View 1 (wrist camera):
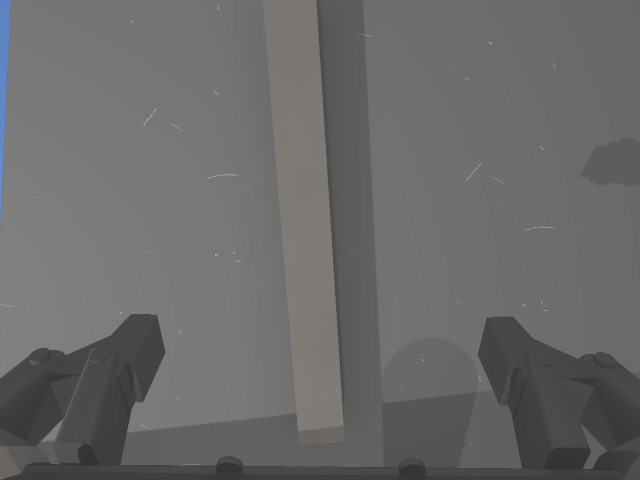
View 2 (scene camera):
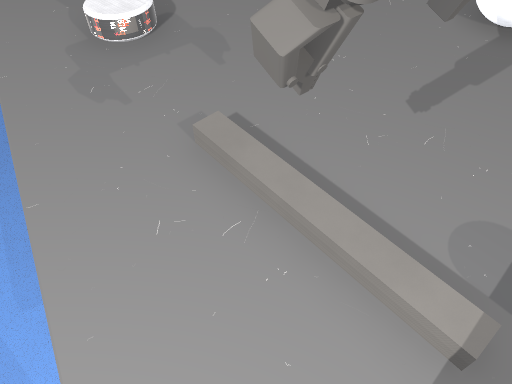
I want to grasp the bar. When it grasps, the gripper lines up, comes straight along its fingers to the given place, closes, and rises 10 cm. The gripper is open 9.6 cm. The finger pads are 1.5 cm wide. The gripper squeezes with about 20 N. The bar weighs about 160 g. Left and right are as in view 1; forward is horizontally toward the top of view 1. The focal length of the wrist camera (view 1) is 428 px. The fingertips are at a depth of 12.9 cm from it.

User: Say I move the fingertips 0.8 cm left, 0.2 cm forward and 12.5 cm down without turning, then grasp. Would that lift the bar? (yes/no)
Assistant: no

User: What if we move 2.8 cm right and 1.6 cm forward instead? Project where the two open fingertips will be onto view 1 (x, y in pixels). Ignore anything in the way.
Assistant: [252, 282] and [579, 285]

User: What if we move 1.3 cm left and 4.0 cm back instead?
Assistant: [127, 454] and [431, 457]

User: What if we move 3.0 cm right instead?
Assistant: [262, 333] and [582, 336]

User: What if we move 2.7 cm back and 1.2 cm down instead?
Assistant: [179, 395] and [463, 398]
